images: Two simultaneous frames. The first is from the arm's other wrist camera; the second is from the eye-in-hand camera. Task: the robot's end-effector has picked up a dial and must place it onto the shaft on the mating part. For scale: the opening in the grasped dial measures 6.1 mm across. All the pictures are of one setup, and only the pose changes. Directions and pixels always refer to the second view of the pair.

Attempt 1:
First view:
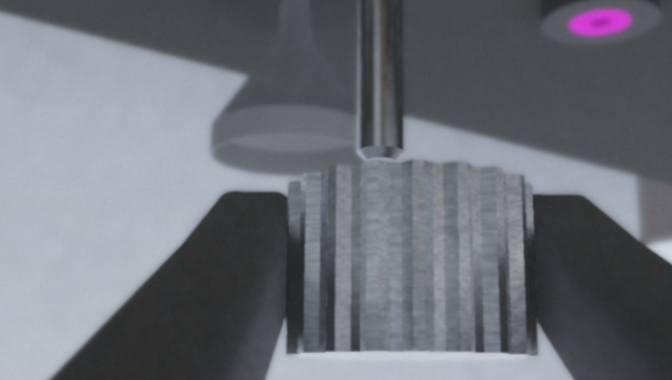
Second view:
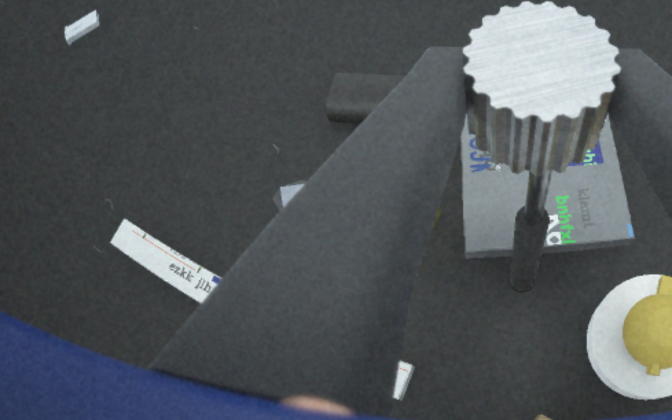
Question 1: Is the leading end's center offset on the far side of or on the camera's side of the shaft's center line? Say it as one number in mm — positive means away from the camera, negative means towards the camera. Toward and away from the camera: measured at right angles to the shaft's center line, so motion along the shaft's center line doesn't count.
-1.8

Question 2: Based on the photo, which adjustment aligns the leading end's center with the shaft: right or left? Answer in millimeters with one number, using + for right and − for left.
+3.1

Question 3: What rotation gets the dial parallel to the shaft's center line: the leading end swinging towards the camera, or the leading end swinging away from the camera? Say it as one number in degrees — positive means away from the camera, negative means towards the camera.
0.0

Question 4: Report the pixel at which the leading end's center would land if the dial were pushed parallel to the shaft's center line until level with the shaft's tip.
[534, 125]

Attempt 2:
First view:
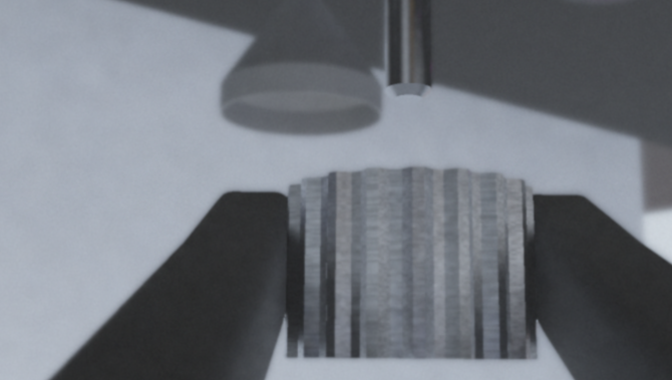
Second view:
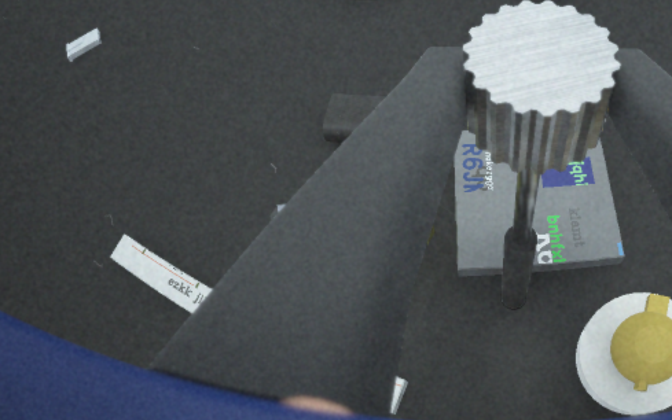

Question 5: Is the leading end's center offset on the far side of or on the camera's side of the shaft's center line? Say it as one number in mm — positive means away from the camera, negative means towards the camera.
0.0

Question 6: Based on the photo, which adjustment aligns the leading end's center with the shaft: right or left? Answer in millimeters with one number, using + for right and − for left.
0.0

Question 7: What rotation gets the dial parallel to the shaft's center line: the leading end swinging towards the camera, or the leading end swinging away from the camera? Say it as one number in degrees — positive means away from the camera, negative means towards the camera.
0.0

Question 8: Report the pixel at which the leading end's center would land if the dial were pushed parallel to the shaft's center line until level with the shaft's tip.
[532, 145]
